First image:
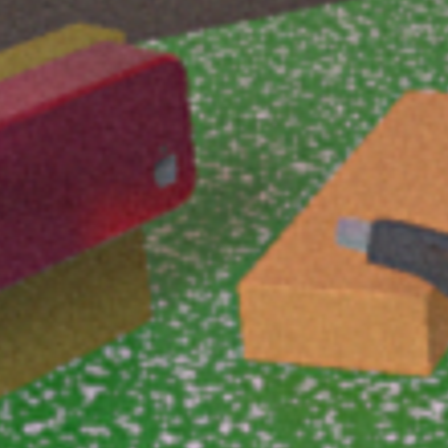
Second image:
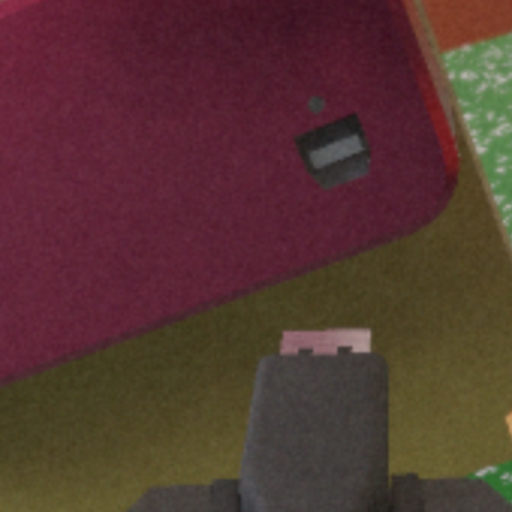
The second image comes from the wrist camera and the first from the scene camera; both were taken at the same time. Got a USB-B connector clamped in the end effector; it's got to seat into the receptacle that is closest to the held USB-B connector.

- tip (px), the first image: (345, 231)
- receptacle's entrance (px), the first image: (165, 171)
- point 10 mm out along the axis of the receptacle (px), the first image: (191, 177)
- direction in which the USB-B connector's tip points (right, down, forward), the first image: [-0.68, -0.18, 0.71]
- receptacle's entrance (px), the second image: (335, 153)
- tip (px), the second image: (327, 366)
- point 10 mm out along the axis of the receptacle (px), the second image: (333, 174)
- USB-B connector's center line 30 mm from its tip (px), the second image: (317, 498)
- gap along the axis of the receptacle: 66 mm
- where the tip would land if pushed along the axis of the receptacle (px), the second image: (341, 181)
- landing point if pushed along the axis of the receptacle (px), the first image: (165, 183)

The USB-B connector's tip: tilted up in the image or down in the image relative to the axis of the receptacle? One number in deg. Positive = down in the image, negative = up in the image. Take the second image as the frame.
0.0

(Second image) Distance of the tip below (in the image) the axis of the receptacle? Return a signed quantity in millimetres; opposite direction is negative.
4

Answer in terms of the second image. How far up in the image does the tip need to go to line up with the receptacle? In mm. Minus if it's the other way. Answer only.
4

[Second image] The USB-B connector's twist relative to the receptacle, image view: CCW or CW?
CW

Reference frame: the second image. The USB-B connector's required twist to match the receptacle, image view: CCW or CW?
CCW
